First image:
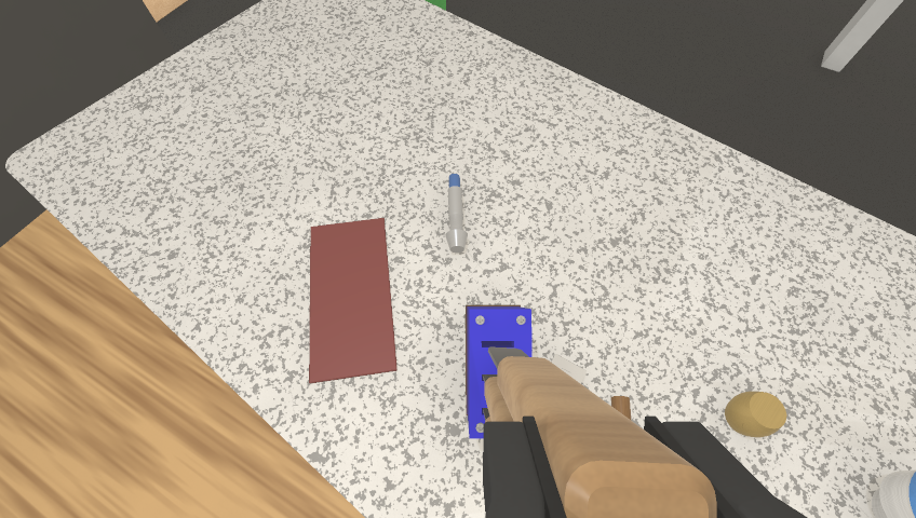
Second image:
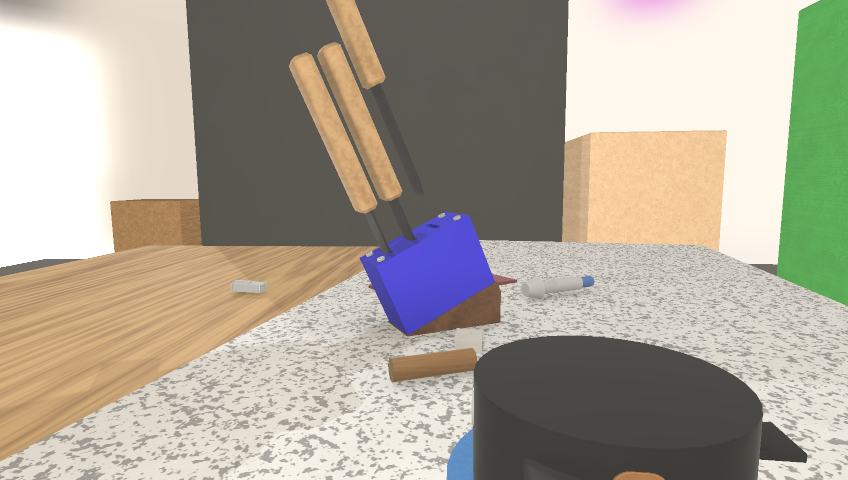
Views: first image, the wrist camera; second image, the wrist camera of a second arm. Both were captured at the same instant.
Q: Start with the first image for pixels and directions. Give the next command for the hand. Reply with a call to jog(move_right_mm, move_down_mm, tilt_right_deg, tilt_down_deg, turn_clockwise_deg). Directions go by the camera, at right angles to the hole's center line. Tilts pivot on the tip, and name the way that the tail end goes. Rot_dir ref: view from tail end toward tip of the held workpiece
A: jog(-0.4, 0.4, 0, 0, -3)
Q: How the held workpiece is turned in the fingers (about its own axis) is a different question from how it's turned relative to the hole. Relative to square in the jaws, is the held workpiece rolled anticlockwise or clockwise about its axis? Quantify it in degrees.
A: clockwise, 3°
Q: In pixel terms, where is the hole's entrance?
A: [497, 344]
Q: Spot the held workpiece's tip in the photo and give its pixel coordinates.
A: [502, 348]
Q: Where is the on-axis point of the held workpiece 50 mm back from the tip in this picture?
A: [517, 365]
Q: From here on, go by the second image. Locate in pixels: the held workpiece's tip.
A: [420, 194]
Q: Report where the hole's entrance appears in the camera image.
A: [432, 226]
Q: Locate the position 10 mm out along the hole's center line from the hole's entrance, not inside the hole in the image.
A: [426, 211]
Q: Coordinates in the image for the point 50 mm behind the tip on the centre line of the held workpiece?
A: [387, 114]
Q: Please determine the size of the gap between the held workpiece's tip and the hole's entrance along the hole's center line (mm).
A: 21 mm
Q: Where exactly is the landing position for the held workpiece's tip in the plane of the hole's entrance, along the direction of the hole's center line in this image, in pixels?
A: [433, 225]
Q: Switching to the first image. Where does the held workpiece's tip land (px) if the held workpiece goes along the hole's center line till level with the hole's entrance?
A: [498, 343]
